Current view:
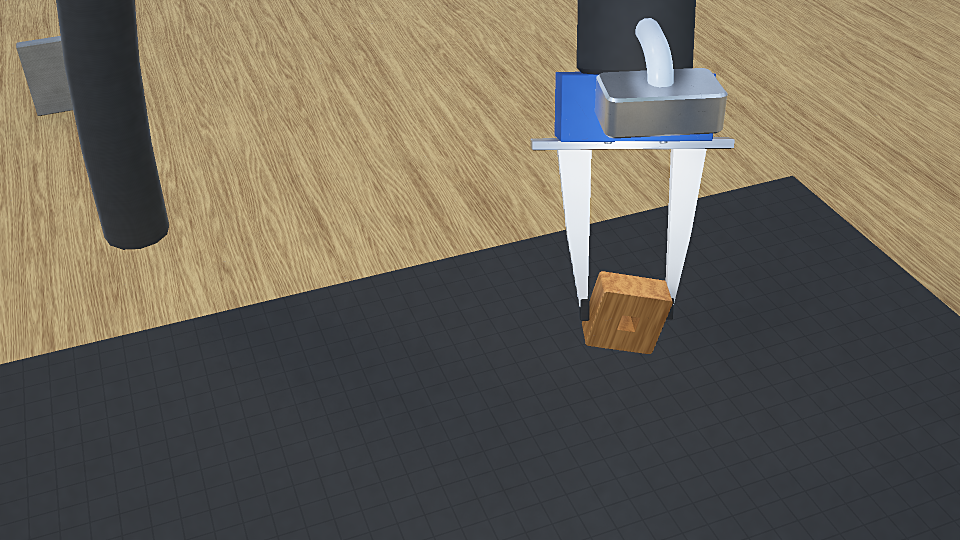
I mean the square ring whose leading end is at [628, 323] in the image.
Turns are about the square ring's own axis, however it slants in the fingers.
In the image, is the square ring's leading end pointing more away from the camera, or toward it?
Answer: Toward
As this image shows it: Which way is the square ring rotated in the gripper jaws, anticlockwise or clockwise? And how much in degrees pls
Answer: Clockwise, 11°
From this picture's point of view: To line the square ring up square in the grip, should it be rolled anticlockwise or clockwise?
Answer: Anticlockwise
